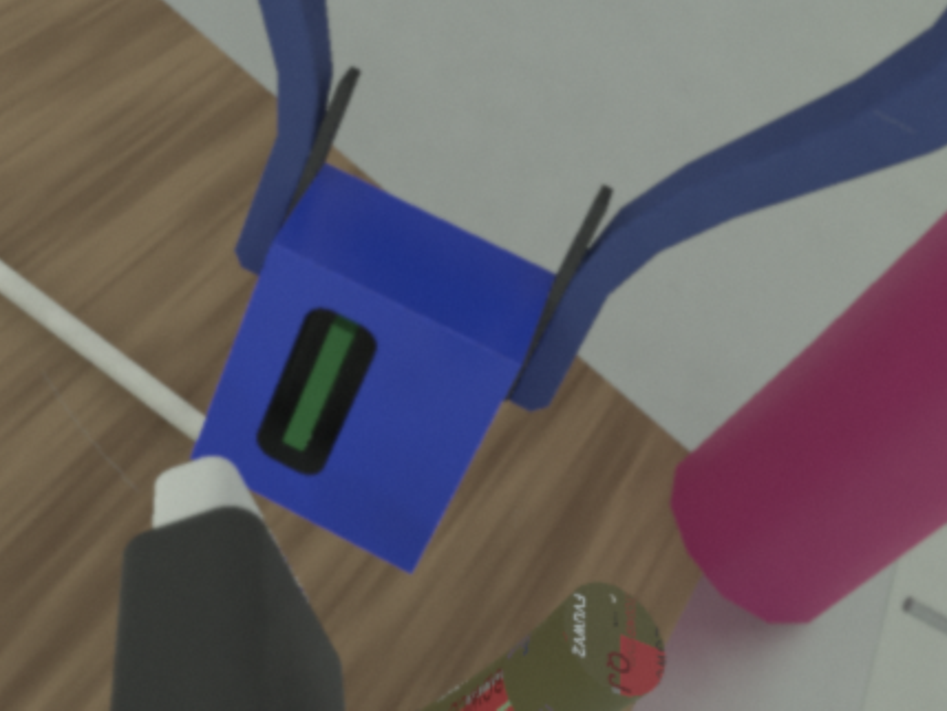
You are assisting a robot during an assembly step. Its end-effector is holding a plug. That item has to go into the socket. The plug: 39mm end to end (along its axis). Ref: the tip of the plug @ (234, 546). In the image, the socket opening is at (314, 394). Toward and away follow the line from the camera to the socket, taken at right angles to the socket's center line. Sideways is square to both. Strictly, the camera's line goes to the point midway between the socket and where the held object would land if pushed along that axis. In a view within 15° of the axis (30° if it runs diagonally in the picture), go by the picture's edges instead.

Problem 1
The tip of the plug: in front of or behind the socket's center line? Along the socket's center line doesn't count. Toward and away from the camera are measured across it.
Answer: behind
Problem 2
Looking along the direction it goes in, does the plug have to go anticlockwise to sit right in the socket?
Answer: No
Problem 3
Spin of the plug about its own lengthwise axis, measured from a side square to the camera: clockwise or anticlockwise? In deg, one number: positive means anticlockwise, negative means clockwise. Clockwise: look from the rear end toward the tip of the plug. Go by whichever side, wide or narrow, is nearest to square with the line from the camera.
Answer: 23
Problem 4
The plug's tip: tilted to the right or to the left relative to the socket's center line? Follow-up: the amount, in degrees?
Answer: 20 degrees left
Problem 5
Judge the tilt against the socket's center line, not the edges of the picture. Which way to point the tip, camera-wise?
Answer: Toward the camera.
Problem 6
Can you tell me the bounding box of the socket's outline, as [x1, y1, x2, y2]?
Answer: [250, 299, 384, 483]
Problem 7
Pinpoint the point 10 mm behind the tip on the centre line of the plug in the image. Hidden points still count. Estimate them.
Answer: (234, 628)
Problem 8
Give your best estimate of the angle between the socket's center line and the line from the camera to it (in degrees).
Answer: 43
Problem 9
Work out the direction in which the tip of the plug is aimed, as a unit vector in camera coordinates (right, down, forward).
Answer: [-0.02, -0.44, 0.90]
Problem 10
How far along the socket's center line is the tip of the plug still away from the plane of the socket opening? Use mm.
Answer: 21.3 mm
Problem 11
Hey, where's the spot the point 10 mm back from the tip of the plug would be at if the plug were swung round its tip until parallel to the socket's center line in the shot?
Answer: (192, 623)
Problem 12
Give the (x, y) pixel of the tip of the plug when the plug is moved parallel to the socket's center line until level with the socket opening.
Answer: (309, 407)
